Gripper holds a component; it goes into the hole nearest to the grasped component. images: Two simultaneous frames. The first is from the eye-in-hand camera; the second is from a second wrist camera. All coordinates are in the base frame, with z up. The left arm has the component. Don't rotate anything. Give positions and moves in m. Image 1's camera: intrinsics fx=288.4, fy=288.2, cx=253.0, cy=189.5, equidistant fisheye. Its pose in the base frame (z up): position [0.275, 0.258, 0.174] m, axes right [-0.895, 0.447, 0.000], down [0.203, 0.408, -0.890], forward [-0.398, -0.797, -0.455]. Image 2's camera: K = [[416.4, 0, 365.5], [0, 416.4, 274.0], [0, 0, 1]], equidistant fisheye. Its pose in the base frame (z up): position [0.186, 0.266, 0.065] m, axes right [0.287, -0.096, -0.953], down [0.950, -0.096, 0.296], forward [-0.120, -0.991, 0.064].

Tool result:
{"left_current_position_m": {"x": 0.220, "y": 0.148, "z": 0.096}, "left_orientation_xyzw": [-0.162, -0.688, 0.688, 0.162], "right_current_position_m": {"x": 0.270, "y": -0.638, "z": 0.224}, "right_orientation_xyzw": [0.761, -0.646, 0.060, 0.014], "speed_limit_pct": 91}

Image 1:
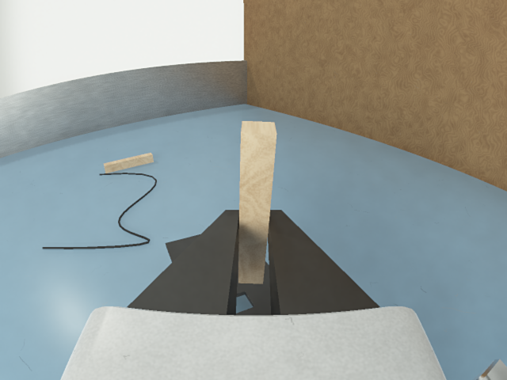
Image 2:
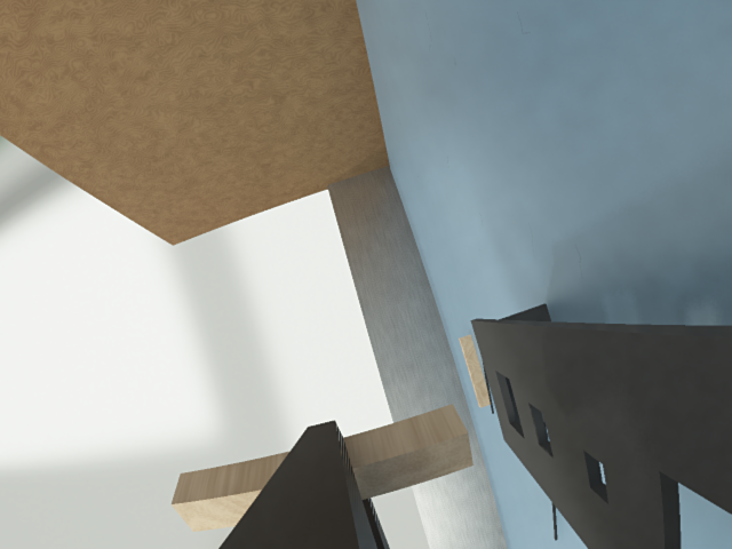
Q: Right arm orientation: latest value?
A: [0.761, -0.646, 0.060, 0.014]
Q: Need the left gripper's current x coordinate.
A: 0.220 m
